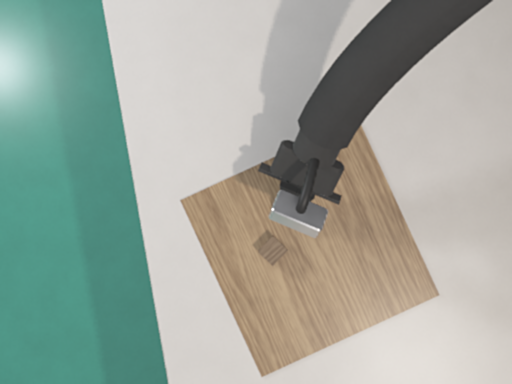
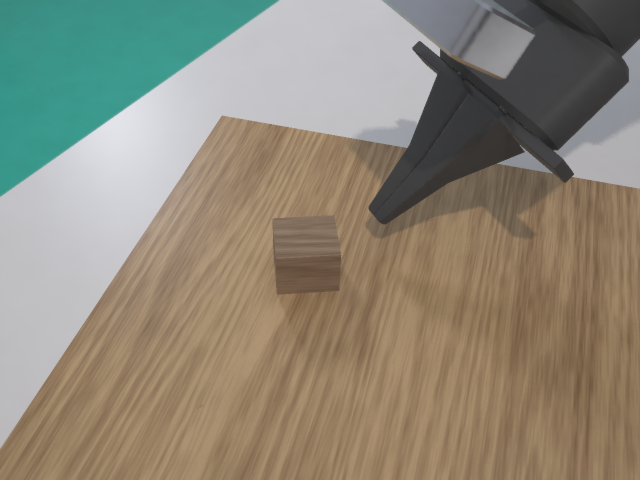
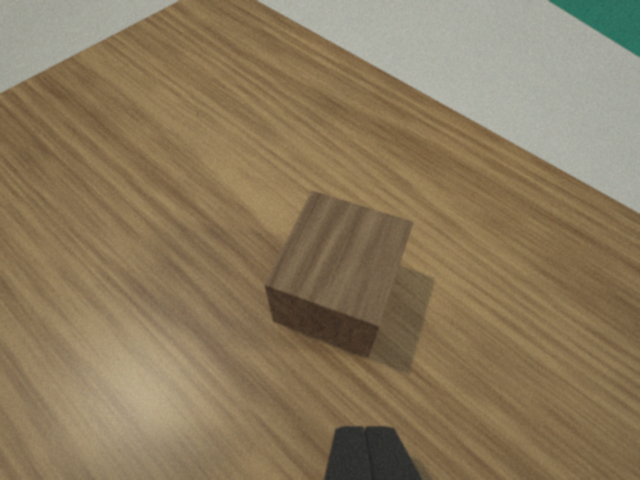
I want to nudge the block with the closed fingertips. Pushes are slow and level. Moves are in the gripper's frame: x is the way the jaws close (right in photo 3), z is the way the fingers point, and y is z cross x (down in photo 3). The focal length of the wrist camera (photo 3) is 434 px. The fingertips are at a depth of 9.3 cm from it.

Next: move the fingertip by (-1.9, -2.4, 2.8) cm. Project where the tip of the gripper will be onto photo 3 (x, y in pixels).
(283, 278)

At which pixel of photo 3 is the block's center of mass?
(340, 273)

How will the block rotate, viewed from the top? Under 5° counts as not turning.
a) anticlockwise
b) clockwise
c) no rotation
b

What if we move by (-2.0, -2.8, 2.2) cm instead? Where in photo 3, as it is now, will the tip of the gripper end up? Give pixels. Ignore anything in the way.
(274, 272)

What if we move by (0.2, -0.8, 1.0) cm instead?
(369, 373)
